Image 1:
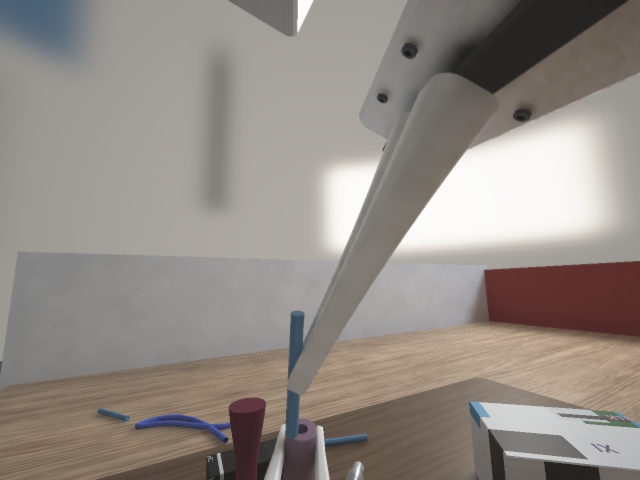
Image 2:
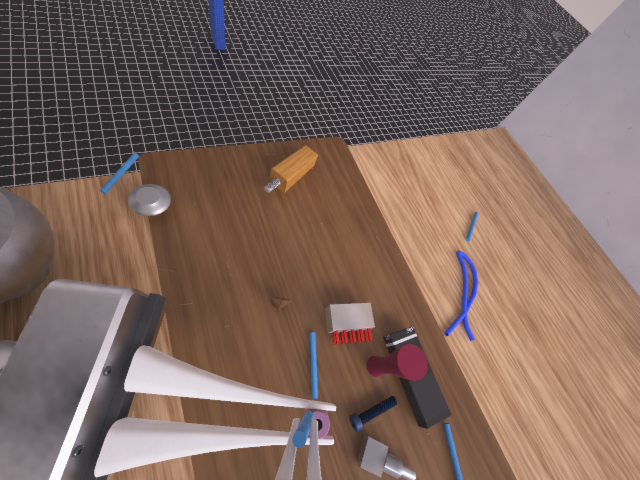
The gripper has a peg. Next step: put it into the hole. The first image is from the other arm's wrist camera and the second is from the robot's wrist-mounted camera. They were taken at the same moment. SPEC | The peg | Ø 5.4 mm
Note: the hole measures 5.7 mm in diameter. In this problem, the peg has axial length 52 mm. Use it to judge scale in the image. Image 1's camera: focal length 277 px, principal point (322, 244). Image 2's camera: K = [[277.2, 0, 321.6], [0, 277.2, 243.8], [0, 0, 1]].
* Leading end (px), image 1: (291, 433)
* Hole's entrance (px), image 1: (301, 428)
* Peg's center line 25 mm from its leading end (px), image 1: (294, 377)
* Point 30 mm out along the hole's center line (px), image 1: (304, 363)
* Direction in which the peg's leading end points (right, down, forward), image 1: [-0.06, 0.99, 0.14]
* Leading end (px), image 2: (309, 416)
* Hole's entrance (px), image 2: (317, 424)
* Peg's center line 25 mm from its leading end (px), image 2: (305, 425)
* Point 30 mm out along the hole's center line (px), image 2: (317, 437)
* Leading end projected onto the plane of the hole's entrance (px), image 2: (309, 415)
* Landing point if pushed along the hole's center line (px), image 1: (291, 437)
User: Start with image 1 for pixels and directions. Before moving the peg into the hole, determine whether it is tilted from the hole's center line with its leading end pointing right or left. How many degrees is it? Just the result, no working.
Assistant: 0°
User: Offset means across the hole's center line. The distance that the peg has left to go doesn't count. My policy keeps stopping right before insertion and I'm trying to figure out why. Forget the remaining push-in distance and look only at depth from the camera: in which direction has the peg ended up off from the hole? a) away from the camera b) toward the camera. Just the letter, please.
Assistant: b
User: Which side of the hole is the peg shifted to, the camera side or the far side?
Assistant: The camera side, 5.0 mm.
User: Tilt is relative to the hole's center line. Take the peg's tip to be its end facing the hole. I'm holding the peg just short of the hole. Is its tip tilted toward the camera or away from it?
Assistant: Away from the camera.
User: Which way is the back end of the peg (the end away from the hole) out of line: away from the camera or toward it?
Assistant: Toward it
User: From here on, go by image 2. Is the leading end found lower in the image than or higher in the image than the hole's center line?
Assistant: Higher
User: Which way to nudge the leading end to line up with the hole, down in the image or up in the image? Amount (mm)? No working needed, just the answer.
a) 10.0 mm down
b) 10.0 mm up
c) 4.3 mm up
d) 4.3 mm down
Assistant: d
